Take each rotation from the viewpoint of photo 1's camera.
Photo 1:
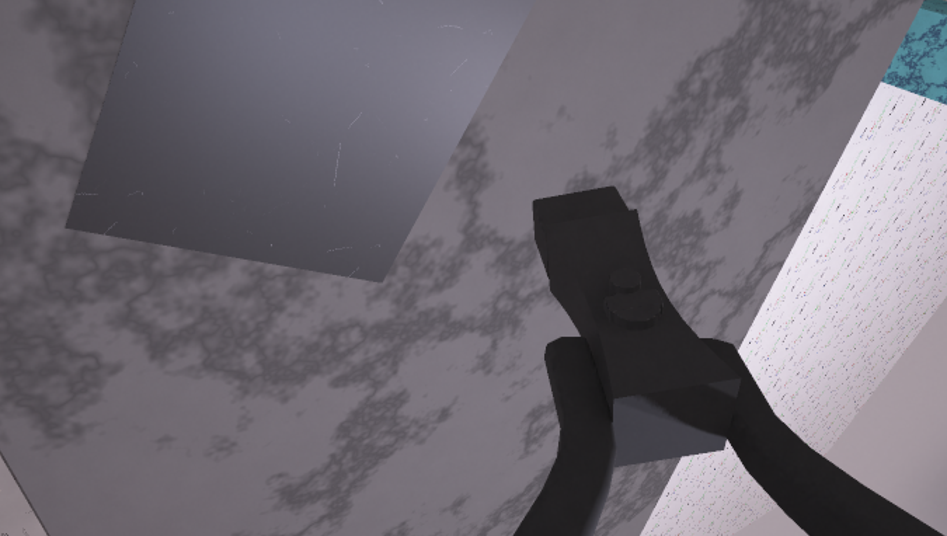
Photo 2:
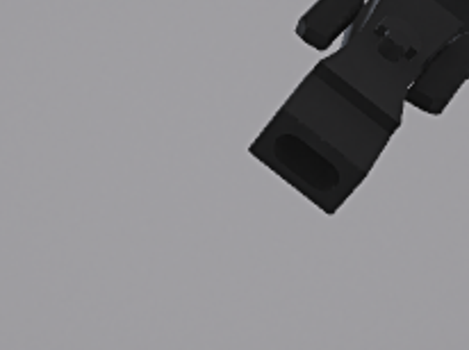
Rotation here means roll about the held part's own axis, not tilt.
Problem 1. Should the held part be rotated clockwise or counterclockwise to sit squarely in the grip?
clockwise

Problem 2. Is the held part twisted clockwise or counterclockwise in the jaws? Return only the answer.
counterclockwise

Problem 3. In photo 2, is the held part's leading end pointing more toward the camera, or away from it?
toward
